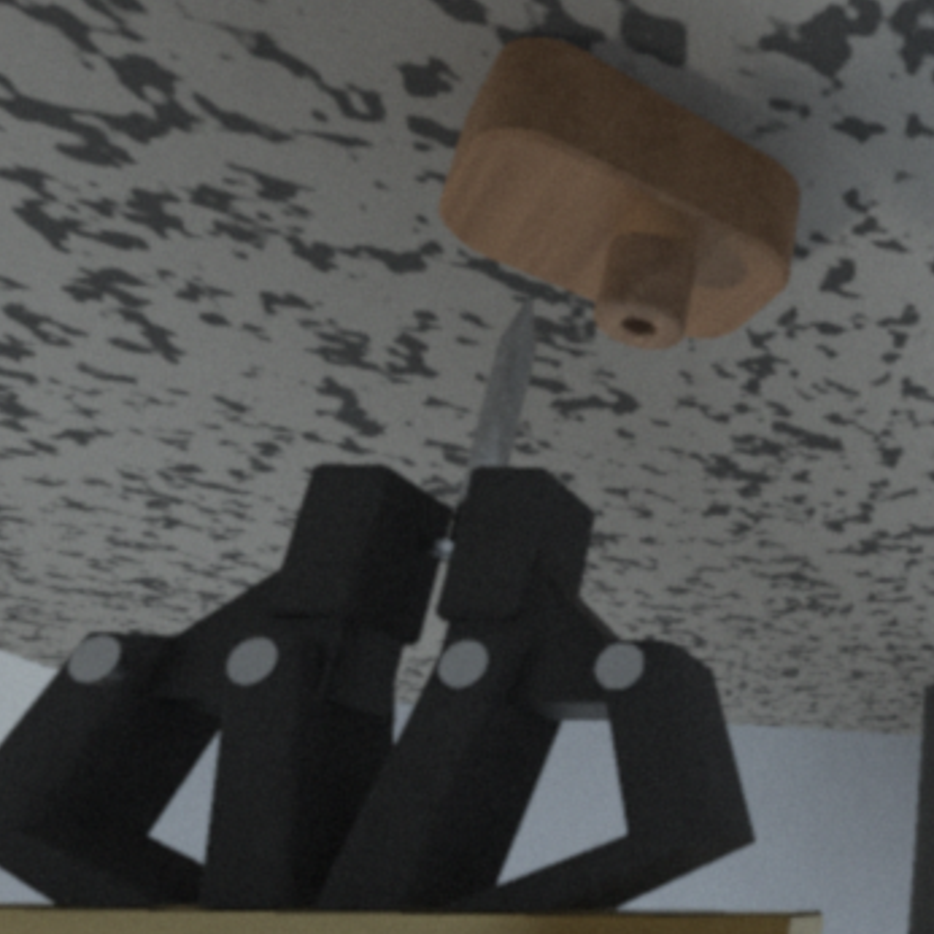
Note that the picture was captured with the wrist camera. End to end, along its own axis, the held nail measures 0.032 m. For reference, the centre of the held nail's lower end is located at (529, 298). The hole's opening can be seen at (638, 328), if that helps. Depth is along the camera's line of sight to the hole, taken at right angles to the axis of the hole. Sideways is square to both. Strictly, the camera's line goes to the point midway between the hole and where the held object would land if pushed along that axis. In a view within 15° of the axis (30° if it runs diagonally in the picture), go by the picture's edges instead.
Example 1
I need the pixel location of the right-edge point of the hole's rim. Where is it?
(656, 332)
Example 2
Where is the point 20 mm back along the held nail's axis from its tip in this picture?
(490, 455)
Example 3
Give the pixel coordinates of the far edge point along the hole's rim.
(636, 335)
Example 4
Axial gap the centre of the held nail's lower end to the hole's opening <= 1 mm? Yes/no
no
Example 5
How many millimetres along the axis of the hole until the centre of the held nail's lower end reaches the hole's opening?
8.1 mm
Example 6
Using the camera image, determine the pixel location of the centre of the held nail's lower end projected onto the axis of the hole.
(628, 377)
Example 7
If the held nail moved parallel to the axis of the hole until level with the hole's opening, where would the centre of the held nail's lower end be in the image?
(543, 244)
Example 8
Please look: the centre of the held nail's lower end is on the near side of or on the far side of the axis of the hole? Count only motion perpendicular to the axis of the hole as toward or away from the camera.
near side
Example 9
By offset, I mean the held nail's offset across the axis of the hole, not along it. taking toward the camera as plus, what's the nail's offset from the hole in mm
+13.5 mm
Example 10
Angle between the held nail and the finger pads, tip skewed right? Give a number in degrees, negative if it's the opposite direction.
+5
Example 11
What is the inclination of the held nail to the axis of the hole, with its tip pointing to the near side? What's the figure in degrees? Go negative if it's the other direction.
+11
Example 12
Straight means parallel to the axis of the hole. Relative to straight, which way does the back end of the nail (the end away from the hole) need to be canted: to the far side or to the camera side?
Camera side
